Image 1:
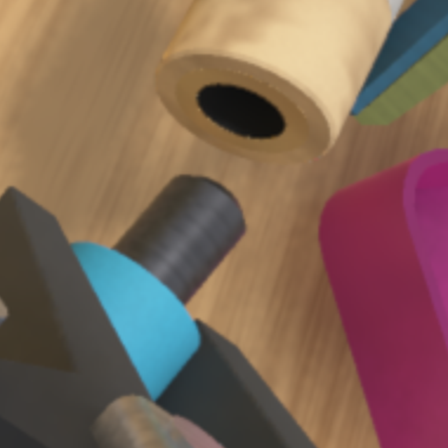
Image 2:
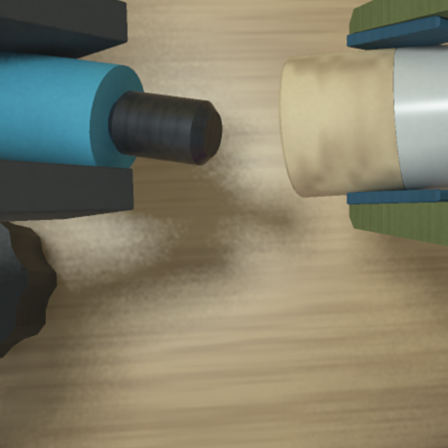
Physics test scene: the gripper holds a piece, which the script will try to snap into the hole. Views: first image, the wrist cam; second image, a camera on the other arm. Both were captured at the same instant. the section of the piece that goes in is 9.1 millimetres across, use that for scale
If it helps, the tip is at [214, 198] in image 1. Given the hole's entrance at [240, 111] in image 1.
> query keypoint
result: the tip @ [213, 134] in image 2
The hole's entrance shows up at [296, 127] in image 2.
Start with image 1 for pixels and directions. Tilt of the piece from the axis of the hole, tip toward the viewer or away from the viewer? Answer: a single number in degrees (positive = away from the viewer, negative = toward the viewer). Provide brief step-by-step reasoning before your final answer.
If it were straight, the piece would be seen about 65° from end-on
It's seen about 62° from end-on
Its tail end leans 65 - 62 = 3° toward the viewer, so its tip points away from the viewer
Answer: 3
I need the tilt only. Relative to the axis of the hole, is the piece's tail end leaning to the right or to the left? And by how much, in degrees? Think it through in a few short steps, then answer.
Tip at [214, 198]
10 mm back along its center line: [154, 269]
If it were straight, that would be at [172, 281]
The difference has a component of 21.3 px to the left
At about 10.46 px/mm, that's 21.3 / 10.46 = 2.0 mm
Its tail end leans asin(2.0 / 10) = 12° that way, so its tip points to the right
Answer: Left, 12°
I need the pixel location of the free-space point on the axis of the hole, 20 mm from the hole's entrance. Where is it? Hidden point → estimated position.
[158, 271]
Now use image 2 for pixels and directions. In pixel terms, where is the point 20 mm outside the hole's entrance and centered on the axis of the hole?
[157, 137]
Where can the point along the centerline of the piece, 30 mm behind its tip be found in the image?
[16, 107]
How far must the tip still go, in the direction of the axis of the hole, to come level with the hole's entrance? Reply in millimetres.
11.1 mm
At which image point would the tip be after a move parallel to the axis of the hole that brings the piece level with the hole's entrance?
[292, 128]
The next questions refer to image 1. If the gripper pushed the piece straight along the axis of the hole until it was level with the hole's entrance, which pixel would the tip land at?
[259, 109]
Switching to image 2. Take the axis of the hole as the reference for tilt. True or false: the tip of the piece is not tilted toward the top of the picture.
True
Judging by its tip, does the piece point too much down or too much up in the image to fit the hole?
down
